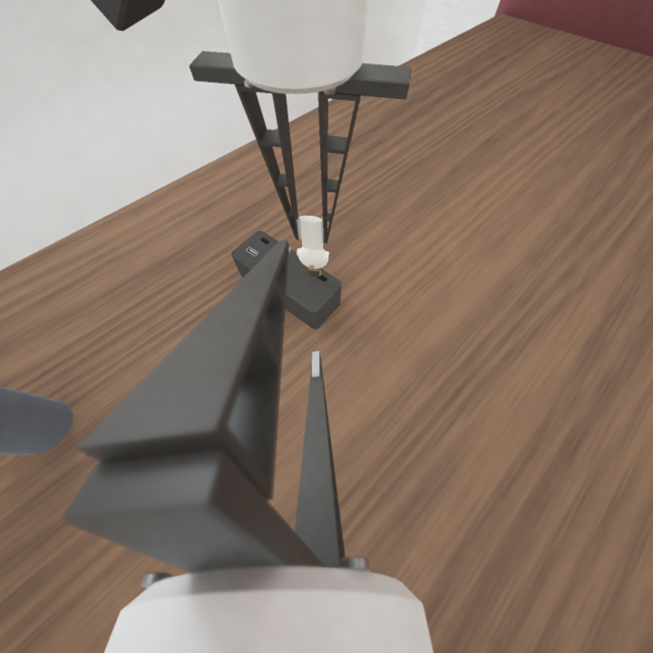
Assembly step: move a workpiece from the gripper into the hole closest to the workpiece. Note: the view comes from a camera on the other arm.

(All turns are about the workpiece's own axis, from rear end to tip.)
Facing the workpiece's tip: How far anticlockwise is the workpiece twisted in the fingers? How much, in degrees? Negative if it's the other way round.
0
